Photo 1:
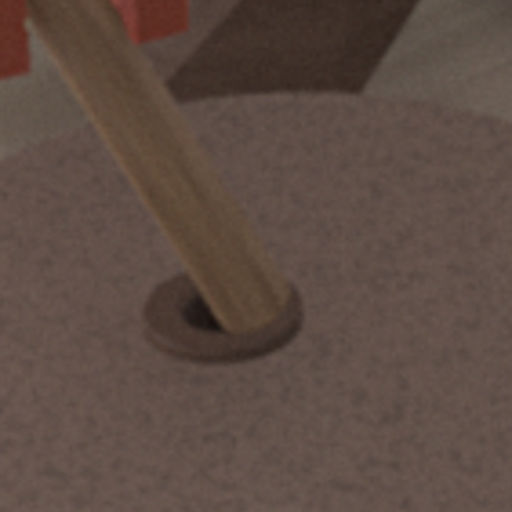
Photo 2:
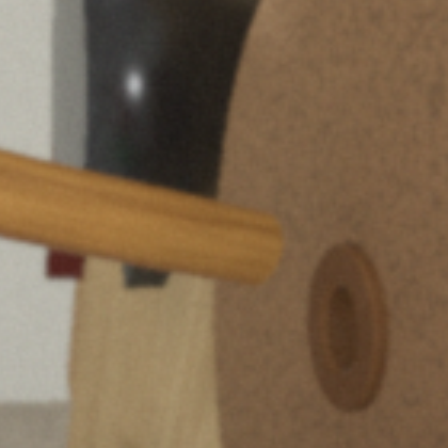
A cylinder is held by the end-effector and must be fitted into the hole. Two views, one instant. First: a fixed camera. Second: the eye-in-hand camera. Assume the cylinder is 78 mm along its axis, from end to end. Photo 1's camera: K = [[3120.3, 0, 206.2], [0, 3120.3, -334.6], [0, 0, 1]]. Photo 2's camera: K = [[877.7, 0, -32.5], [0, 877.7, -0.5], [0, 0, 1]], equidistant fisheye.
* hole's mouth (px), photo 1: (221, 306)
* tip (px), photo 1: (257, 308)
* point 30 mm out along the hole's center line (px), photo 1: (204, 35)
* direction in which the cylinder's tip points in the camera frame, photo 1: [0.45, 0.79, 0.42]
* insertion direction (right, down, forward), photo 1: [0.06, 0.93, 0.36]
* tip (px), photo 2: (261, 249)
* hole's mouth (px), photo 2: (337, 328)
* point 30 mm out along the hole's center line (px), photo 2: (13, 348)
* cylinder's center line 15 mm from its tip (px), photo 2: (135, 224)
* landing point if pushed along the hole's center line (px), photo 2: (312, 246)
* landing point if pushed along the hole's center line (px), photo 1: (260, 356)
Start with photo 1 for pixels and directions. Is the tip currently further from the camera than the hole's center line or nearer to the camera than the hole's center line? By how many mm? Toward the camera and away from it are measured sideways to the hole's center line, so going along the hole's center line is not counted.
9 mm nearer
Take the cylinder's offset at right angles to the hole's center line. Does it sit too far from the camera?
No.
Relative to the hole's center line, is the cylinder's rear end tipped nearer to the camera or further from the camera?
nearer
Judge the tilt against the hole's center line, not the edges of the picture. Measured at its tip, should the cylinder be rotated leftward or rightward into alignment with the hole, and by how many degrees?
Leftward, 24°
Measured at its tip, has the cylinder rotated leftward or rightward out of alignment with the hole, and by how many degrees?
Rightward, 24°
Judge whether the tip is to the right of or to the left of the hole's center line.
right
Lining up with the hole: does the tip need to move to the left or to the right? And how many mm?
3 mm left
